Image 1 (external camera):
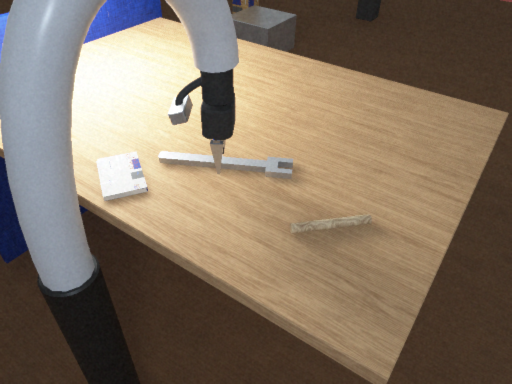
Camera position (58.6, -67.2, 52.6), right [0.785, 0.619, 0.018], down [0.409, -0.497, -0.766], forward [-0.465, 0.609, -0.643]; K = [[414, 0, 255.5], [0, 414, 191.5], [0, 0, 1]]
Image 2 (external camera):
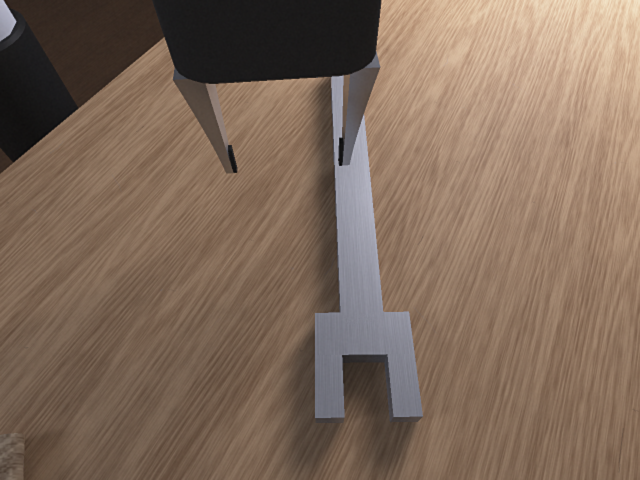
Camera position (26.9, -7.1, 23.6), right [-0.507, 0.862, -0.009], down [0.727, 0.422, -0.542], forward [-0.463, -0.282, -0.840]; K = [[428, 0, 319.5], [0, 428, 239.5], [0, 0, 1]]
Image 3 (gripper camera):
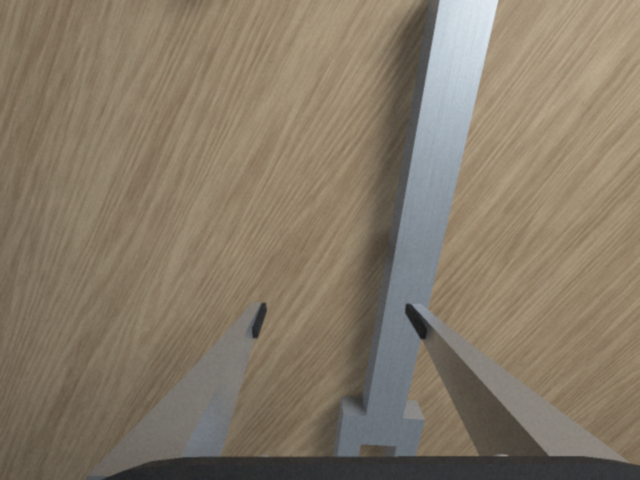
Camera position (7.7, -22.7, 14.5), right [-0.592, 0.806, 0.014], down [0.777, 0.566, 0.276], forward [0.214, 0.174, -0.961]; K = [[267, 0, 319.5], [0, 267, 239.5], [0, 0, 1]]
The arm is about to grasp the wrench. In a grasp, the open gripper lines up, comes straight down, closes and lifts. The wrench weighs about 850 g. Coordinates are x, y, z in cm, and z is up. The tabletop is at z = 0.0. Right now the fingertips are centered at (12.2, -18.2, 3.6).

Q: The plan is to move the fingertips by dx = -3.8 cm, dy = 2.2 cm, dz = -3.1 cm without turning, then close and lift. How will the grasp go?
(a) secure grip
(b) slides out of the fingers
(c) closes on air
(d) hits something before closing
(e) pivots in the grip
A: e

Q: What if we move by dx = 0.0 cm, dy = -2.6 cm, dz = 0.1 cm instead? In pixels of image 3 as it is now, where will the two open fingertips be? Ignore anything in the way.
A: (216, 277) and (361, 278)

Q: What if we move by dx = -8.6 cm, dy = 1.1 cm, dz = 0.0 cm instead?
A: (411, 161) and (569, 164)

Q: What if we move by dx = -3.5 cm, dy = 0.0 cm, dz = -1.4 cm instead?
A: (312, 238) and (443, 240)

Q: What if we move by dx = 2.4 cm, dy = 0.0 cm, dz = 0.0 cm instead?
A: (238, 343) and (371, 344)
